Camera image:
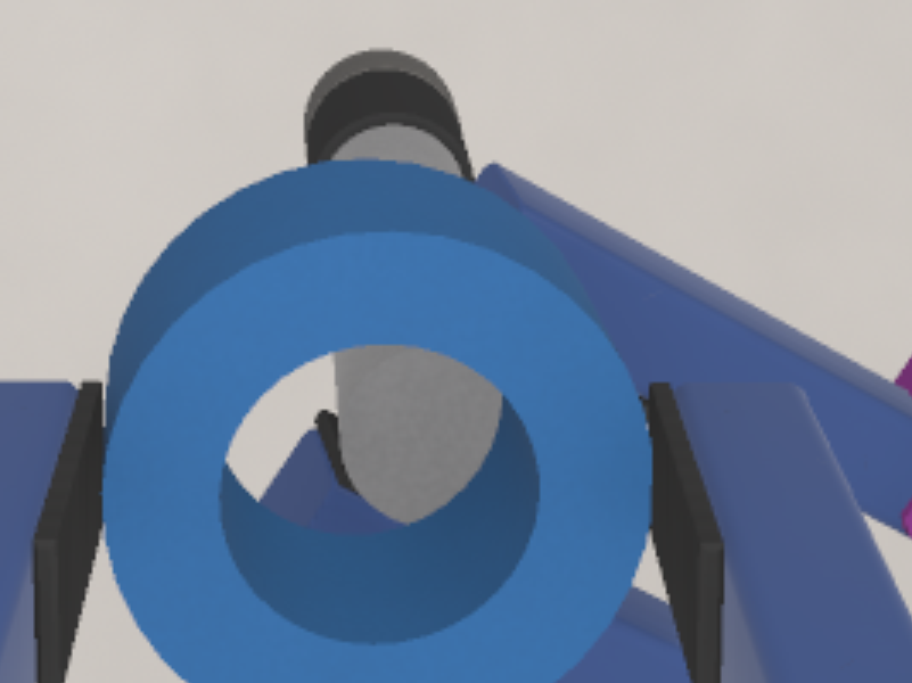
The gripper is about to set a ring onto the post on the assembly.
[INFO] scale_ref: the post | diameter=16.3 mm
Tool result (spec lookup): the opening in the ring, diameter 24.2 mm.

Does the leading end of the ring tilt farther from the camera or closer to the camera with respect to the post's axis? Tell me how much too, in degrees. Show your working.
Leading end at [357, 399]
10 mm back along its center line: [369, 449]
If it were straight, that would be at [362, 448]
The difference has a component of 2.4 px farther from the camera
At about 11.99 px/mm, that's 2.4 / 11.99 = 0.2 mm
Its rear end leans asin(0.2 / 10) = 1° that way, so its leading end points closer to the camera
Final answer: closer, 1°
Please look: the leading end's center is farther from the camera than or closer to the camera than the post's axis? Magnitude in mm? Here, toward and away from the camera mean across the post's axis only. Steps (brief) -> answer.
Leading end at [357, 399], post at [436, 437]
Gap along the axis ≈ 3.1 mm
Pushed straight on, it lands at [356, 385]
Its miss has a component of 62.8 px closer to the camera
Scale that way ≈ 11.2 px/mm
Offset = 62.8 / 11.2 = 5.6 mm
Final answer: closer, 5.6 mm
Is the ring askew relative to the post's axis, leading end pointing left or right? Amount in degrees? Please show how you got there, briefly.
Leading end at [357, 399]
10 mm back along its center line: [369, 449]
If it were straight, that would be at [362, 448]
The difference has a component of 6.6 px right
At about 12.73 px/mm, that's 6.6 / 12.73 = 0.5 mm
Its rear end leans asin(0.5 / 10) = 3° that way, so its leading end points left
Final answer: left, 3°
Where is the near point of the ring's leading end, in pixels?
[323, 161]
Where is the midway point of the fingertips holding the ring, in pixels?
[374, 449]
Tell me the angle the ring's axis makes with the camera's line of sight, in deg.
23°
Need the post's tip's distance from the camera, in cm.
20.2 cm
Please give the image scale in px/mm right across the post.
11.8
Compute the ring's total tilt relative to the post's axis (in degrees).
3°
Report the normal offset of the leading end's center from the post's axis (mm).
8.3 mm
